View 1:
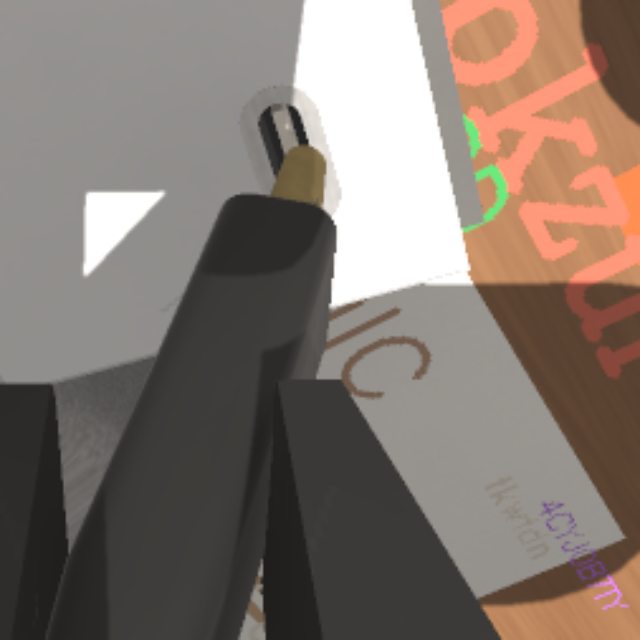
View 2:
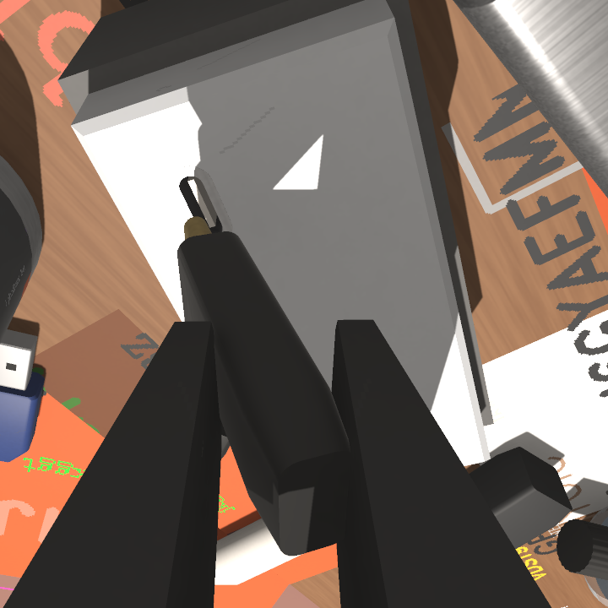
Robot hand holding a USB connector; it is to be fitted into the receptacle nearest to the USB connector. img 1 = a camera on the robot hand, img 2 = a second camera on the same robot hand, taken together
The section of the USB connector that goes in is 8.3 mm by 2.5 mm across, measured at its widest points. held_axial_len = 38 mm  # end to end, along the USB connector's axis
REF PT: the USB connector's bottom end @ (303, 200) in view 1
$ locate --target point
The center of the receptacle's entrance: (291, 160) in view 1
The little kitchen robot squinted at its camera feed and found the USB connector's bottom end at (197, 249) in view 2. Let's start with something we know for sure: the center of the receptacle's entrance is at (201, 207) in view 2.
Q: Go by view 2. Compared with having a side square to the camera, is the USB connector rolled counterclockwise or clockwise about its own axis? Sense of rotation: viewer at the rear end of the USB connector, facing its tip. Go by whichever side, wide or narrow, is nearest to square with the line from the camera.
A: Clockwise
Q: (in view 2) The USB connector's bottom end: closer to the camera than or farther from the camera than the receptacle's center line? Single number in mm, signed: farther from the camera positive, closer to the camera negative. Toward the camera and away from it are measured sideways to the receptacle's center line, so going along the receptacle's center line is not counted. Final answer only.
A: 1
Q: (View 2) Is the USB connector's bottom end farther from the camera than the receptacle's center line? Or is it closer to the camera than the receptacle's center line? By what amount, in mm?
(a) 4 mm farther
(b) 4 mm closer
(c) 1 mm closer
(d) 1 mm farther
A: d
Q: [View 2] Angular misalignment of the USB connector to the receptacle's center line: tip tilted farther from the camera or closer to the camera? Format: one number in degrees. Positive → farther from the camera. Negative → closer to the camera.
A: 9.2
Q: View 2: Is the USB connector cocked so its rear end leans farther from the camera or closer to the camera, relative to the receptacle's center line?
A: Closer
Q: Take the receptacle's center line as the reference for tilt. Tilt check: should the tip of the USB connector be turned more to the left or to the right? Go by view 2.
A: right
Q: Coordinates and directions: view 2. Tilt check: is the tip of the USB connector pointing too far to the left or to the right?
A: left
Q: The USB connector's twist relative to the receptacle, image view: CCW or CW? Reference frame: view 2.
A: CW
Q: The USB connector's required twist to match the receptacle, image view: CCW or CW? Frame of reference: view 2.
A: CCW
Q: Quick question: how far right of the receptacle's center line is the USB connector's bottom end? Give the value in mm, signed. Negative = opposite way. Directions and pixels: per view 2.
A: 0
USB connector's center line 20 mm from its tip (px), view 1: (217, 439)
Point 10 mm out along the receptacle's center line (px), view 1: (306, 244)
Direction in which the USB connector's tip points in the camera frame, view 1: [0.26, -0.67, 0.70]
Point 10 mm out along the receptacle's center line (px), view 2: (193, 255)
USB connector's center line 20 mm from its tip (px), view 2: (245, 353)
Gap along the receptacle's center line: 7 mm
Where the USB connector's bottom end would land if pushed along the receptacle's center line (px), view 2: (202, 216)
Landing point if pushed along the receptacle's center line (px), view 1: (292, 143)
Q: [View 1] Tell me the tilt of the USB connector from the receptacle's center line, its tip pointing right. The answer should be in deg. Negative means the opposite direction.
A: 18.1
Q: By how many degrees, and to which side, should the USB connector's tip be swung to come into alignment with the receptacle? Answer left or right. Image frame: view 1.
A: 18.1 degrees, left
